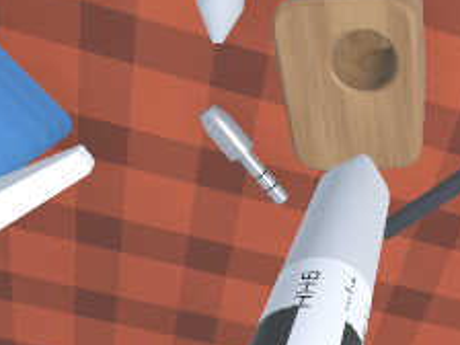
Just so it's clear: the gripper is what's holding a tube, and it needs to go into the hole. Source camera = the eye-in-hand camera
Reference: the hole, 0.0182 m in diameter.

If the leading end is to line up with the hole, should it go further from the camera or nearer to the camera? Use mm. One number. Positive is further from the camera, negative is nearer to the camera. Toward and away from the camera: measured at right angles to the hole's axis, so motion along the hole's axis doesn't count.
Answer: -15.5
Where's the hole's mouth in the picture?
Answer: (363, 63)
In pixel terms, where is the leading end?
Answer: (363, 161)
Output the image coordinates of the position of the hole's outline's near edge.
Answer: (371, 33)
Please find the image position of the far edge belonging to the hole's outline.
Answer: (355, 91)
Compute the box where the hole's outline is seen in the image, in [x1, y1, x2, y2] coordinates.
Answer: [330, 32, 395, 93]
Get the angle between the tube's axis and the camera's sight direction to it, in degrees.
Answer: 33°
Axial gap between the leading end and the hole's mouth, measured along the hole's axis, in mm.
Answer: 24.1 mm
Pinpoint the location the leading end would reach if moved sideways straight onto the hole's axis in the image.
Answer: (349, 99)
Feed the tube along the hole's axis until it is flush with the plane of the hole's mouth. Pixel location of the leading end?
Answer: (374, 117)
